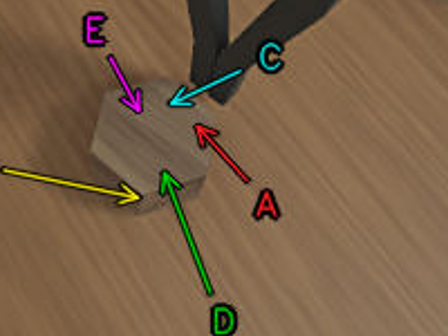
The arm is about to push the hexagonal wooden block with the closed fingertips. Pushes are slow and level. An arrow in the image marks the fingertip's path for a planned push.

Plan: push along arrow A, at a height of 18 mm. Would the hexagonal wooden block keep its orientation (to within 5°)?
No
